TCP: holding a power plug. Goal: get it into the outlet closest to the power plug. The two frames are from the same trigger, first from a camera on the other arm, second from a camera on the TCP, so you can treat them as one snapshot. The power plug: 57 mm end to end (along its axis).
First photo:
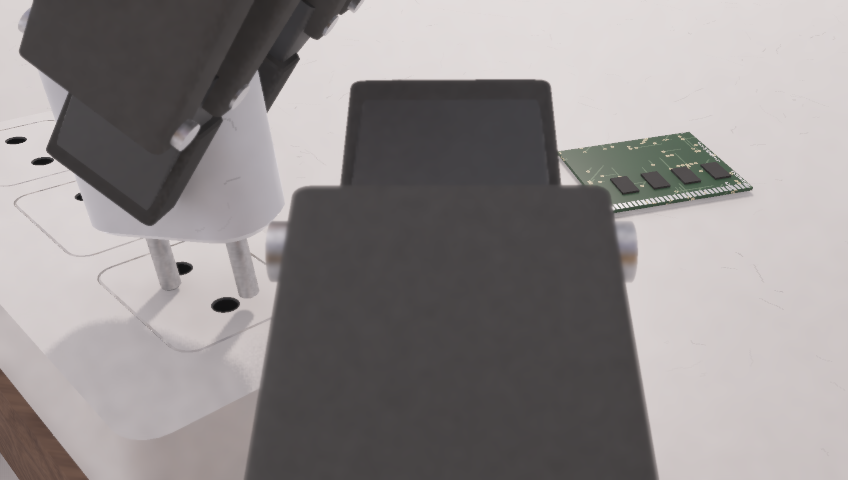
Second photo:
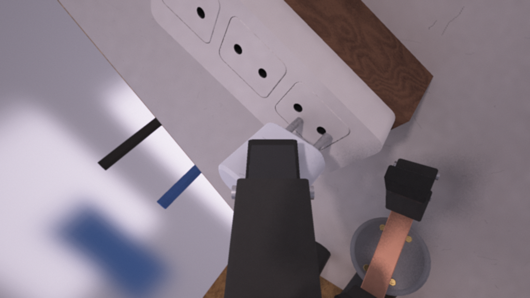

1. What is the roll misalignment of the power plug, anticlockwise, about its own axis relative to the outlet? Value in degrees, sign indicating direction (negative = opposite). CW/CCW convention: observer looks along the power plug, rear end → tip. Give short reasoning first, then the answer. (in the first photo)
Across its tip, its midline runs from [163, 285] to [258, 295]
Matched to the outlet, that would run from [182, 272] to [239, 309]
So it's rolled about 29° anticlockwise
So: 29
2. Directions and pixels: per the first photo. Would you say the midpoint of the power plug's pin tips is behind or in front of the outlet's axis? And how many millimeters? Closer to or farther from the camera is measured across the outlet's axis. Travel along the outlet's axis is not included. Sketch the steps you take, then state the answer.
The first photo: tip at [210, 290], outlet at [201, 286]
The second photo: tip at [313, 127], outlet at [309, 119]
Let g be the gap along the axis, d the offset away from the first photo's camera, and s the offset to the right in the first photo
s ≈ 1.6 mm
In the first photo it looks -1.1 mm out along the axis: 0.85 g + 0.53 d = -1.1
In the second photo it looks 2.2 mm out along the axis: 0.72 g - 0.42 d - 0.55 s = 2.2
Solving: g = 1.6 mm, d = -4.6 mm
So: 4.6 mm in front
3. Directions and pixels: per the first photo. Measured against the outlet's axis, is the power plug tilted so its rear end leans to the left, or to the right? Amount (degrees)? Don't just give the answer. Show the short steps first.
Tip at [210, 290]
20 mm back along its center line: [187, 207]
If it were straight, that would be at [201, 206]
The difference has a component of 14.3 px to the left
At about 5.16 px/mm, that's 14.3 / 5.16 = 2.8 mm
Its rear end leans asin(2.8 / 20) = 8° that way, so its tip points to the right
So: 8° left
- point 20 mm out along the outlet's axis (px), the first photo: [192, 204]
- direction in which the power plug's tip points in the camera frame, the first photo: [0.10, 0.86, 0.51]
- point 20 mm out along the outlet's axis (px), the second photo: [292, 140]
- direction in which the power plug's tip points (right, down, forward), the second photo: [0.66, -0.61, 0.44]
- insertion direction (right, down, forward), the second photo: [0.56, -0.64, 0.53]
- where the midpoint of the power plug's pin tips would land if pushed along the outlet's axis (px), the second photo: [314, 125]
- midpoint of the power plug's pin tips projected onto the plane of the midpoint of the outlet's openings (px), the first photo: [210, 296]
